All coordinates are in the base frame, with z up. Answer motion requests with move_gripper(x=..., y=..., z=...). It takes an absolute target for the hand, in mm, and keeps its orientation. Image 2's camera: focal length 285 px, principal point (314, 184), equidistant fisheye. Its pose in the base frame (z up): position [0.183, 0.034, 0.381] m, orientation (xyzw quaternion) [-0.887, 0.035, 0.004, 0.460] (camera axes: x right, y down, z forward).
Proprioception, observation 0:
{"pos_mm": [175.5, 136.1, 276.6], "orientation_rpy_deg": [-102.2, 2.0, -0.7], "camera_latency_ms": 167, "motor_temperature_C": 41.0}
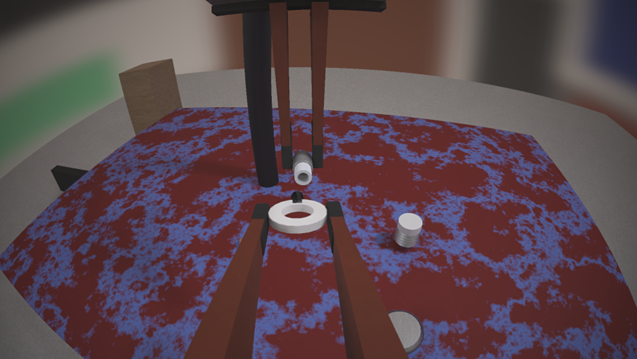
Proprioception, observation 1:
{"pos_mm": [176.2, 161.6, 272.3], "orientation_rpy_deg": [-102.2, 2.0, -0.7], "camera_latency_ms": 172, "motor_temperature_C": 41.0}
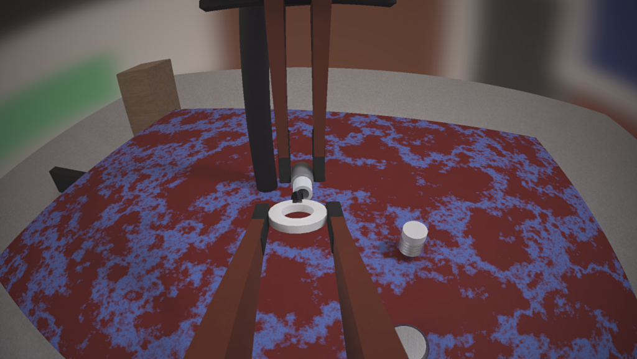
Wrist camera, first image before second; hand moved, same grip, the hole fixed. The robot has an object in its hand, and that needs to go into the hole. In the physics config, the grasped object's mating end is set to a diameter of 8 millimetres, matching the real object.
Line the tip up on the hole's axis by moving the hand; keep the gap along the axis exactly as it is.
move_gripper(x=179.9, y=161.6, z=272.8)

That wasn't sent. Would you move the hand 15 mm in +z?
move_gripper(x=176.2, y=161.6, z=287.3)
